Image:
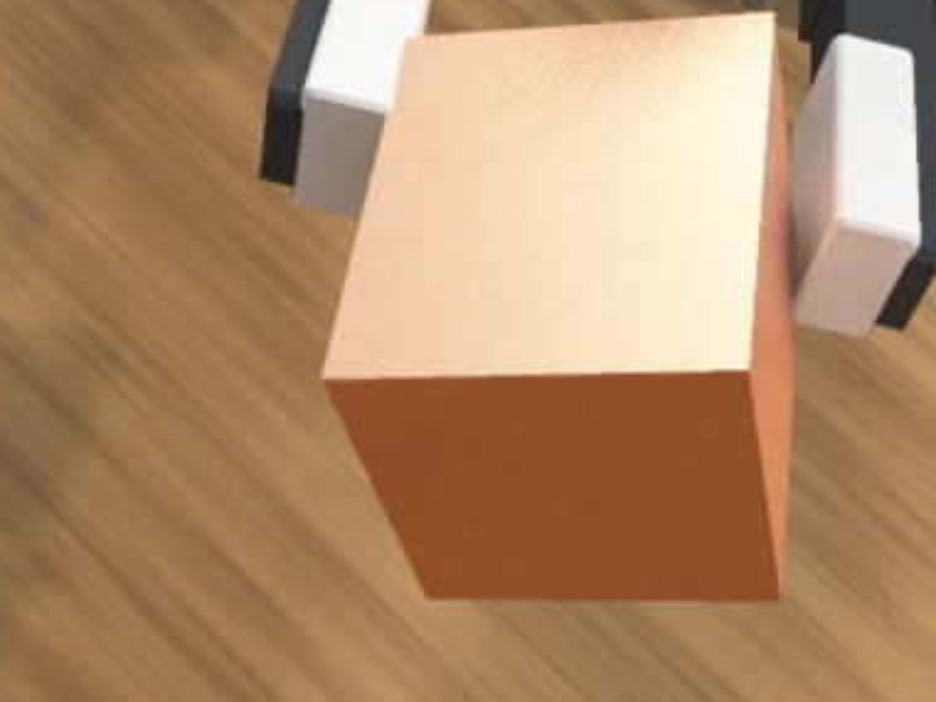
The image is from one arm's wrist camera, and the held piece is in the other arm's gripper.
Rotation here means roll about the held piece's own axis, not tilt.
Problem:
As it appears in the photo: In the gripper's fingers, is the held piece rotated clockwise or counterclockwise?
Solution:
Counterclockwise
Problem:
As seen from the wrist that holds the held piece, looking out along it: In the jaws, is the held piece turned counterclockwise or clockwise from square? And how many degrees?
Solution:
Clockwise, 23°
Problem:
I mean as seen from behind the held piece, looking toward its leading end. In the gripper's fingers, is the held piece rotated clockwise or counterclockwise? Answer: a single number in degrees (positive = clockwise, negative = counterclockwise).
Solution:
23
